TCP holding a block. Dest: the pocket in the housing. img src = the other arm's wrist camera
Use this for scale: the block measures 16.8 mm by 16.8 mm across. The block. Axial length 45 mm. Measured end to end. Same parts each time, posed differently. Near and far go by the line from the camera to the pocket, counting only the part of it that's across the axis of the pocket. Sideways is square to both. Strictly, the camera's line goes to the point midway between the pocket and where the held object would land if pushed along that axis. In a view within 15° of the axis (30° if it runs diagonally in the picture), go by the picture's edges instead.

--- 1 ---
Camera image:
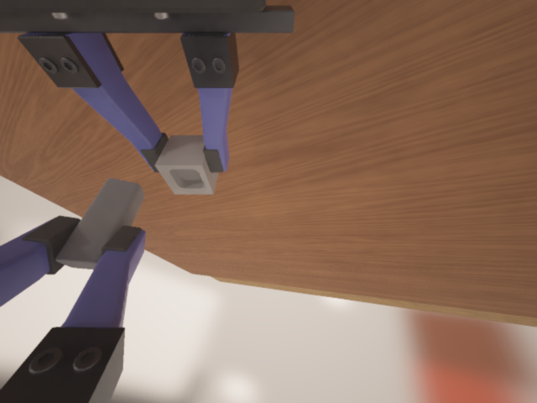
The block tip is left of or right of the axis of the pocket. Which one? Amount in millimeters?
Left, 27.3 mm
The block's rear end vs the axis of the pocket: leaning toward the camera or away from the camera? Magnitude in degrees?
Away, 2°
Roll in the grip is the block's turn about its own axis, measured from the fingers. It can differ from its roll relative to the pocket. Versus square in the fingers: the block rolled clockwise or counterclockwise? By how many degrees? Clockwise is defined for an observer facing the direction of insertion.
0°
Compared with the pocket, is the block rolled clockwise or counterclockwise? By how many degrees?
Clockwise, 22°
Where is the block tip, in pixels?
(127, 188)
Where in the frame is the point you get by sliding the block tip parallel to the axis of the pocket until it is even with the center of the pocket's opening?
(134, 177)

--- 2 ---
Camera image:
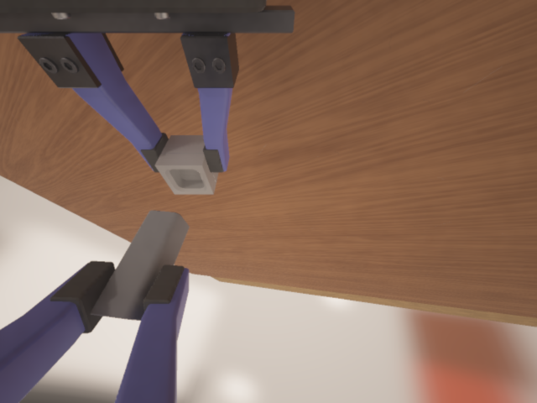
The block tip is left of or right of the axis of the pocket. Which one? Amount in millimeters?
Left, 1.4 mm
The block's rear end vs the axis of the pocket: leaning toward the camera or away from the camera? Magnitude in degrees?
Away, 3°
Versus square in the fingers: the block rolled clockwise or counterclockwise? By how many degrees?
Counterclockwise, 12°
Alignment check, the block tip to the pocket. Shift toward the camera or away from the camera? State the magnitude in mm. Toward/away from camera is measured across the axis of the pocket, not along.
Away, 2.0 mm
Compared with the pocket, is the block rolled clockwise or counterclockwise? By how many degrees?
0°
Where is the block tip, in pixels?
(170, 219)
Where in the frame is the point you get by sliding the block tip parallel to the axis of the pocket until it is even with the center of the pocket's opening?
(185, 178)

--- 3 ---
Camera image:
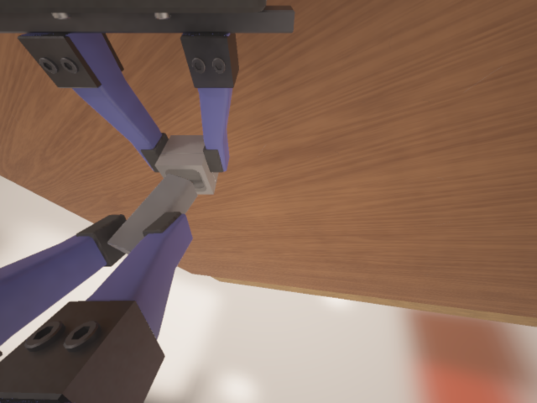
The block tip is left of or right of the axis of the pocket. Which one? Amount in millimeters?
Left, 1.2 mm
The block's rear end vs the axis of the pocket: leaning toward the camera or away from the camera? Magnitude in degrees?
Away, 10°
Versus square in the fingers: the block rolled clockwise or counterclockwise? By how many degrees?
Clockwise, 10°
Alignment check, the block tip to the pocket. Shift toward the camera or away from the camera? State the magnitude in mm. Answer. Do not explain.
Away, 2.0 mm
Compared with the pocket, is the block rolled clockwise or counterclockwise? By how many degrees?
Clockwise, 5°
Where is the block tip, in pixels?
(183, 185)
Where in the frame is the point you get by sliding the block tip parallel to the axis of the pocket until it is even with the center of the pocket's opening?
(185, 178)

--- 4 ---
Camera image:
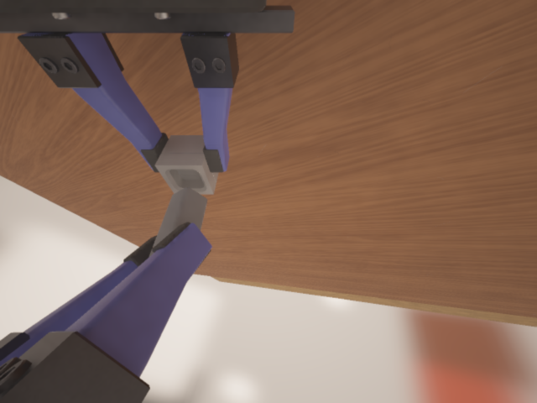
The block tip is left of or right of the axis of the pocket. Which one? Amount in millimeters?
Right, 4.9 mm
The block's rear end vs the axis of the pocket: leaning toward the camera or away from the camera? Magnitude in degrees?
0°
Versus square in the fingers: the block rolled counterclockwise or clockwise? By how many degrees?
0°
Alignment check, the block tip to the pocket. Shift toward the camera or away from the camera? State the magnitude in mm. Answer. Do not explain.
Toward, 2.7 mm
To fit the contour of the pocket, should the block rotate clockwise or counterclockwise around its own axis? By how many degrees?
Clockwise, 33°
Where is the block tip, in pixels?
(190, 197)
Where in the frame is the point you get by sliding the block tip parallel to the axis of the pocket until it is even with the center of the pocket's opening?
(194, 186)

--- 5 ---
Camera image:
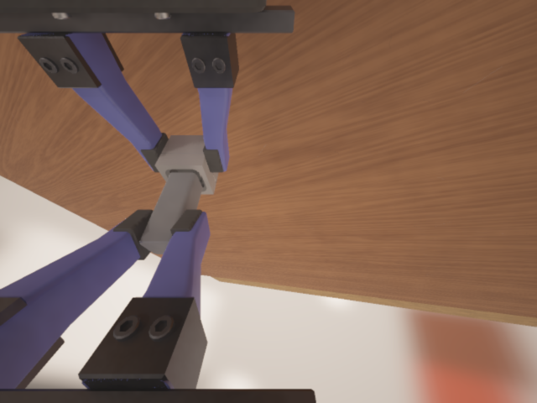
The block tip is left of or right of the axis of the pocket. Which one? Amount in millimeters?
0.0 mm
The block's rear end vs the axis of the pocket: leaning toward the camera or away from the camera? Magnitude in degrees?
0°
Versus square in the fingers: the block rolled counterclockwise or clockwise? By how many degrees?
0°
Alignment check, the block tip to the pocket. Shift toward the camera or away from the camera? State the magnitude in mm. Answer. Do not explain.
Away, 0.2 mm
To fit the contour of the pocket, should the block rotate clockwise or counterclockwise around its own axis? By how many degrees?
0°
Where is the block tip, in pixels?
(187, 181)
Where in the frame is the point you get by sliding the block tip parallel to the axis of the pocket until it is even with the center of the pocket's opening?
(187, 181)

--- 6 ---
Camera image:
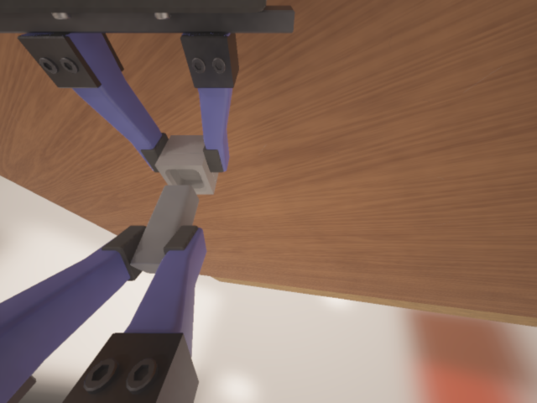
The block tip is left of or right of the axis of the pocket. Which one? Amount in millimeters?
0.0 mm
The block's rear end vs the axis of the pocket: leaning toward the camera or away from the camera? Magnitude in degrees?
0°
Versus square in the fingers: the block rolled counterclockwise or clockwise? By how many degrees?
0°
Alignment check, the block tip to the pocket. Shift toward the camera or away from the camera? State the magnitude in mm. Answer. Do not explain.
0.0 mm
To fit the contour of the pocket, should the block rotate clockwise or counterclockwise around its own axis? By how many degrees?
0°
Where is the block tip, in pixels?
(182, 193)
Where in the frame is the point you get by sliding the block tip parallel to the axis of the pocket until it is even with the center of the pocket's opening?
(187, 181)

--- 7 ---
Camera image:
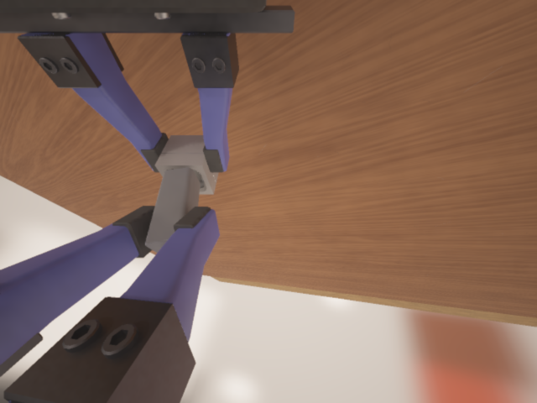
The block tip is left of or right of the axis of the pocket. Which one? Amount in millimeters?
Left, 2.7 mm
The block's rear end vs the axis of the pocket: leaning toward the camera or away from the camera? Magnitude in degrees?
Toward, 5°
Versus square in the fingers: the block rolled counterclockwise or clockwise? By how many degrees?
Clockwise, 4°
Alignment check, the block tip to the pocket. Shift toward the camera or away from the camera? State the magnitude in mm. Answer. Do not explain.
Away, 4.5 mm
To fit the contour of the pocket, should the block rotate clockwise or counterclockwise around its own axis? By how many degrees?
Clockwise, 3°
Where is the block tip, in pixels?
(183, 178)
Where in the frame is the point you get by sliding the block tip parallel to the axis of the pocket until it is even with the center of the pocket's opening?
(184, 175)
